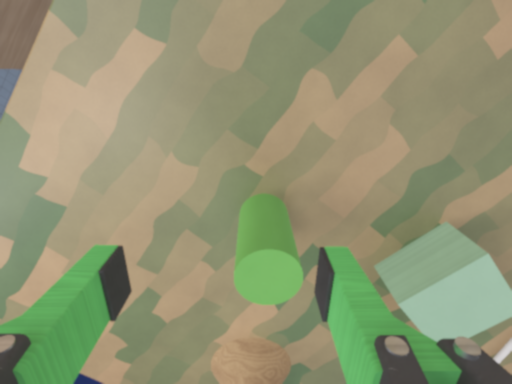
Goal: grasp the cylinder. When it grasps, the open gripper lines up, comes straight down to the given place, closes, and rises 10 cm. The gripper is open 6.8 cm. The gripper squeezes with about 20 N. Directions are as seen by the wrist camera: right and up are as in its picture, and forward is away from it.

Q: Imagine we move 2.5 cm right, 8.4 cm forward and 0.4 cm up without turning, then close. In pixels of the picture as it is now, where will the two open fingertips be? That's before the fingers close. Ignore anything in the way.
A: (224, 228) and (327, 229)

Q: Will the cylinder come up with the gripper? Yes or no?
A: Yes

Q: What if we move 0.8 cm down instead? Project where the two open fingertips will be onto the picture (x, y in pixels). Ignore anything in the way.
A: (128, 290) and (316, 292)

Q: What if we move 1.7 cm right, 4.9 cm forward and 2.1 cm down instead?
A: (201, 283) and (328, 284)
